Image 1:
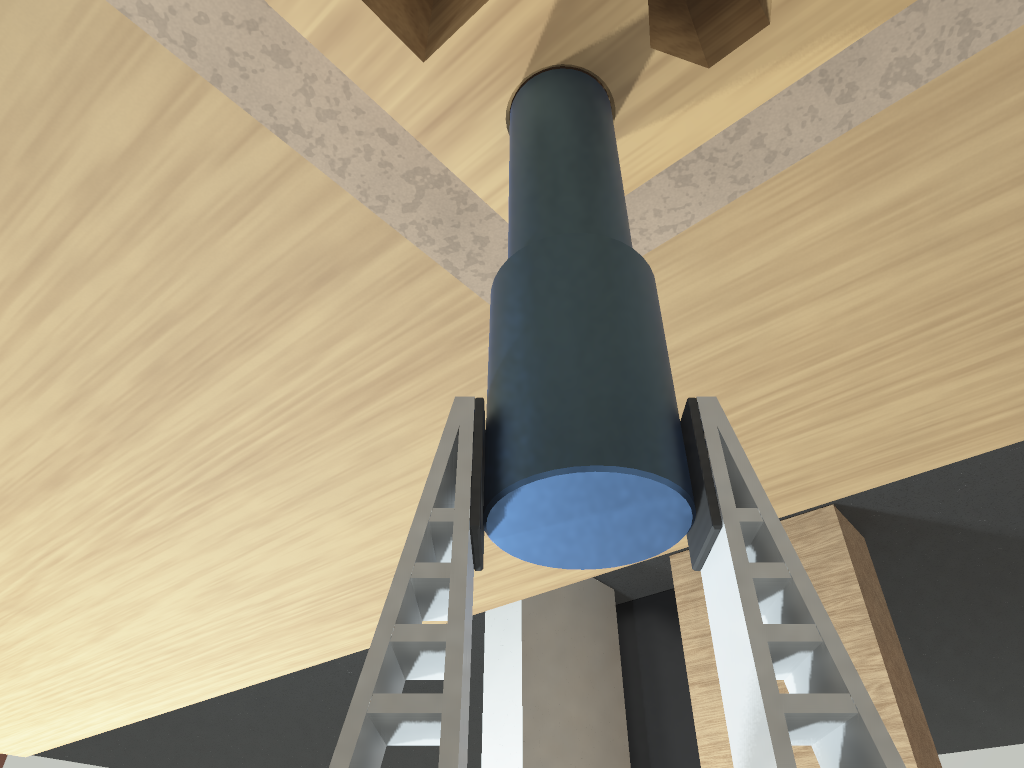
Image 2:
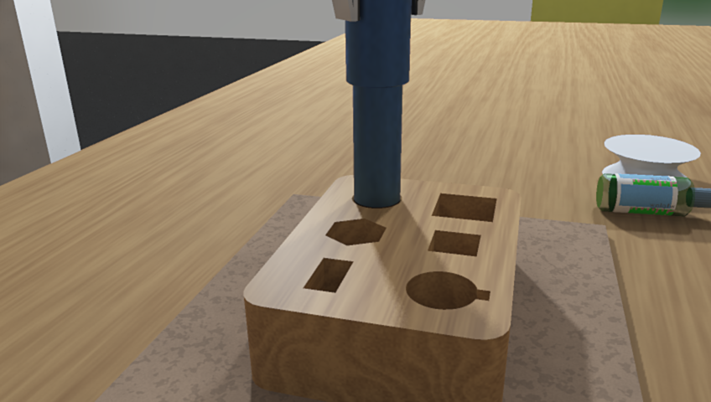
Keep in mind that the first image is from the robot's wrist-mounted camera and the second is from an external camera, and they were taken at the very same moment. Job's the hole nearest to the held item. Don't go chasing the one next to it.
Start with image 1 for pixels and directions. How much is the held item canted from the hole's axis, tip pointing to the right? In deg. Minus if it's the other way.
0

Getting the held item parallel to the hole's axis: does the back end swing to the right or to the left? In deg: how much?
0°

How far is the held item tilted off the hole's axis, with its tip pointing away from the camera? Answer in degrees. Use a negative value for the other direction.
0
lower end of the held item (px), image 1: [560, 118]
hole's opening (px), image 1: [560, 118]
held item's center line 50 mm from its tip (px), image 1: [571, 283]
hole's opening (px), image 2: [376, 198]
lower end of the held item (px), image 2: [377, 197]
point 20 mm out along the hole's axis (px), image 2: [376, 156]
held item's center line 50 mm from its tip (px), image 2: [377, 88]
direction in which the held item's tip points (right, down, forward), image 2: [0.01, 0.92, 0.40]
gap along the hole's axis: 0 mm
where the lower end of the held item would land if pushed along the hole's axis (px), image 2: [377, 198]
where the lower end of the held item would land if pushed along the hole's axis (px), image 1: [560, 117]
